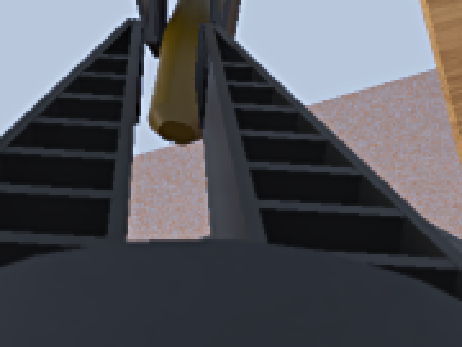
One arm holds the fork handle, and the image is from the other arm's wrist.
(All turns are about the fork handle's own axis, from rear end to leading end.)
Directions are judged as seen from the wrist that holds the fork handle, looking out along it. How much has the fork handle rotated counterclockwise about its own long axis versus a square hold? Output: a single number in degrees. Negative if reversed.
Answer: 26

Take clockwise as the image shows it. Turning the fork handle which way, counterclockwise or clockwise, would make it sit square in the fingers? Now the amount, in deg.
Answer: 26° counterclockwise
